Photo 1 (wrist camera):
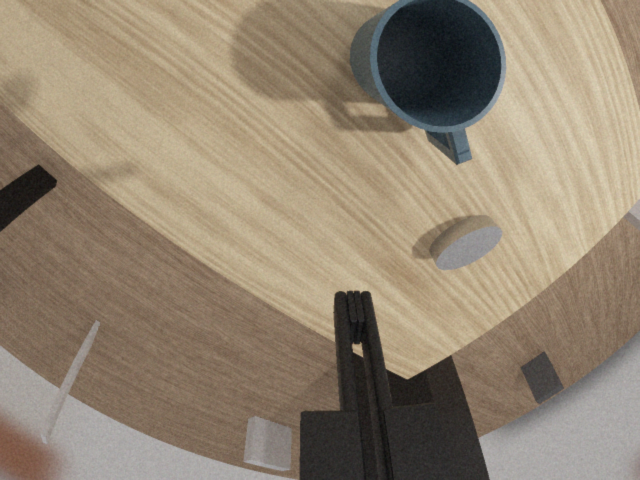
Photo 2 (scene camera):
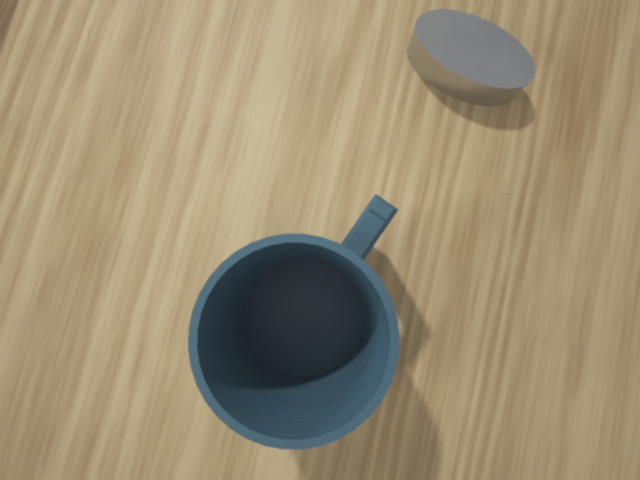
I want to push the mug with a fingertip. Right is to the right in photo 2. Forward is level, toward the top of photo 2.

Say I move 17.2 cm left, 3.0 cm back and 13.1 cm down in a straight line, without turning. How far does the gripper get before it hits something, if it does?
About 14.2 cm
